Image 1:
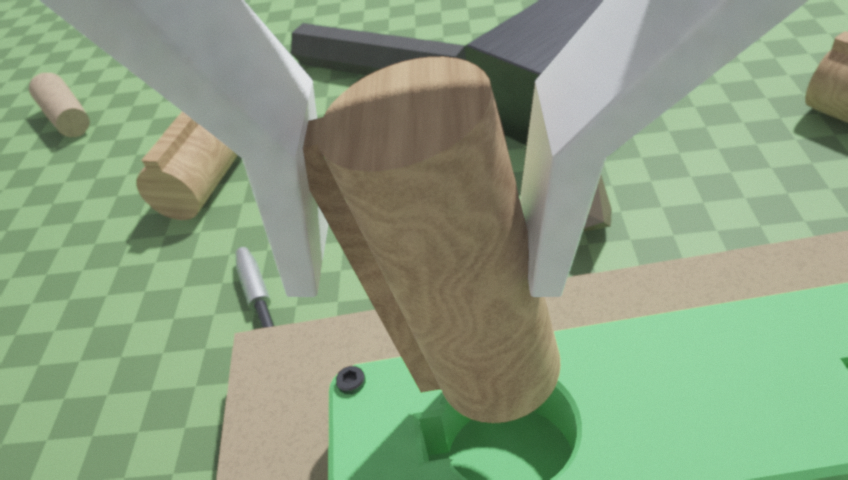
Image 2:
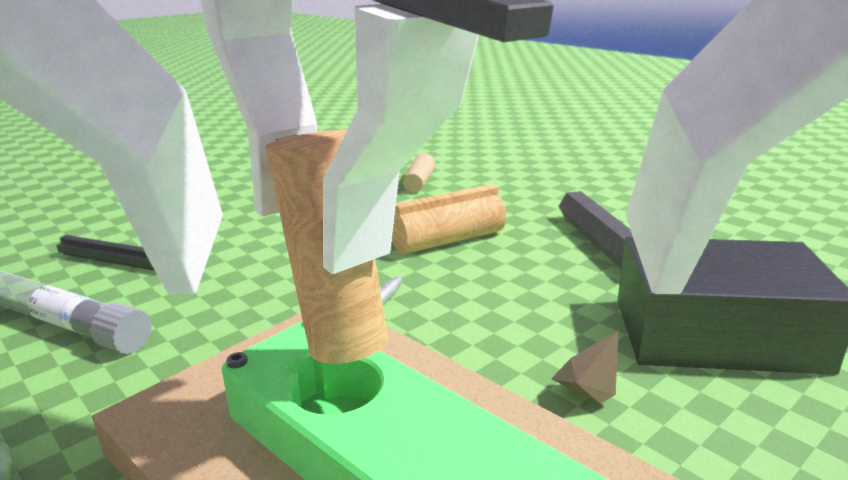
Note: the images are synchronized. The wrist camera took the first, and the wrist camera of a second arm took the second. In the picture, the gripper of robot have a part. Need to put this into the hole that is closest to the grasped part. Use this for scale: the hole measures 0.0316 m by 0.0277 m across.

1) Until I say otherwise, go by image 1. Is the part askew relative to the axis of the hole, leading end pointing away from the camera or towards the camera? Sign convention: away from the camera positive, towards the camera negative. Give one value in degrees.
1
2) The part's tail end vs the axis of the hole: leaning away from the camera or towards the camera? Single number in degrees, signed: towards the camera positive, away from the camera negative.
1
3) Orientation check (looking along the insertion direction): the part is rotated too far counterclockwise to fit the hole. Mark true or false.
False
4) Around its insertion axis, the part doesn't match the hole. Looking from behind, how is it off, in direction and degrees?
Clockwise by 6°
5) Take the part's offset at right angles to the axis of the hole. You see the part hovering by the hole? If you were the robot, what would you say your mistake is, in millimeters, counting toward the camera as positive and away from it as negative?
-6.2 mm
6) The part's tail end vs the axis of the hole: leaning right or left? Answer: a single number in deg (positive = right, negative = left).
-9
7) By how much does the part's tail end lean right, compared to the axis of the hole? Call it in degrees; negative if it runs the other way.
-9
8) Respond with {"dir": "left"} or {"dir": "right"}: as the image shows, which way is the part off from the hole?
{"dir": "left"}
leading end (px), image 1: [498, 366]
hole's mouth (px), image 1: [506, 423]
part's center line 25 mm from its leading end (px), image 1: [468, 287]
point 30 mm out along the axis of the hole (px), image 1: [499, 332]
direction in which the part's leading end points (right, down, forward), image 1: [0.28, 0.67, 0.68]
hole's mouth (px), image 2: [335, 381]
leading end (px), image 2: [348, 342]
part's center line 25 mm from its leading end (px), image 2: [334, 267]
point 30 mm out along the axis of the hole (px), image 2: [327, 297]
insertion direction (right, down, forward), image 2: [0.02, 0.90, 0.43]
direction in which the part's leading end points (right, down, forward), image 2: [0.13, 0.94, 0.32]
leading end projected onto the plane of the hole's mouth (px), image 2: [351, 372]
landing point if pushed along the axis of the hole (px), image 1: [501, 397]
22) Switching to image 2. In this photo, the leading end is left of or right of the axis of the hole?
right
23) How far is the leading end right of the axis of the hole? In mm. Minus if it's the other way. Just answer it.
5.0
